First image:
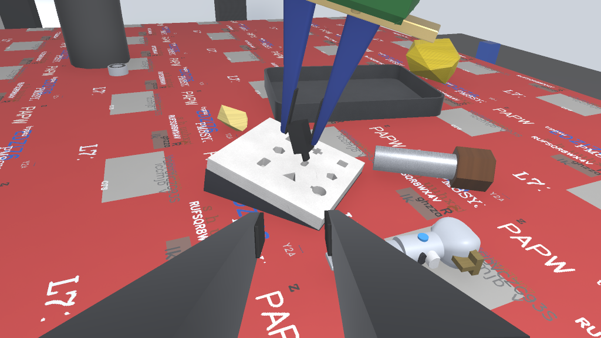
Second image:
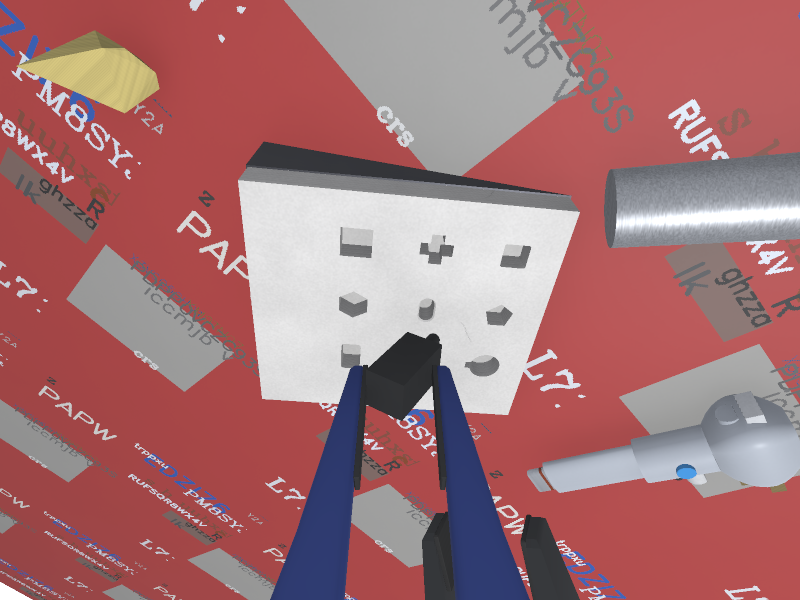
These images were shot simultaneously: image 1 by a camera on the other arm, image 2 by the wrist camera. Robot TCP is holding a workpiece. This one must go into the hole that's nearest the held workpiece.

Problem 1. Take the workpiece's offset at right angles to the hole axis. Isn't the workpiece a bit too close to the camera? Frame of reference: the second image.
No
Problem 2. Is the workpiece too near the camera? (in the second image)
No
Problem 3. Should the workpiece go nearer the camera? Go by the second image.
Yes
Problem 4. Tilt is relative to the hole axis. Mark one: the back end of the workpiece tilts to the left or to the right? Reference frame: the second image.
left
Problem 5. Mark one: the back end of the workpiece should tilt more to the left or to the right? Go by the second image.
right
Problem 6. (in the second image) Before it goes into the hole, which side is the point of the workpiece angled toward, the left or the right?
It's angled toward the right.
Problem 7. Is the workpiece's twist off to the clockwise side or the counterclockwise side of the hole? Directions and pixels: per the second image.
counterclockwise
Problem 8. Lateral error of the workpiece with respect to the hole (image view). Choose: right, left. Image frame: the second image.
Right
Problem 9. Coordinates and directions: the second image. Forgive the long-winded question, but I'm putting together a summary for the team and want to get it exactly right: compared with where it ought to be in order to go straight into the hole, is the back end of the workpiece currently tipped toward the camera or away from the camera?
Toward
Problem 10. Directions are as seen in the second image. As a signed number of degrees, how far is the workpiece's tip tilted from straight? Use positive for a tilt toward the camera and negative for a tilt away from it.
-11°
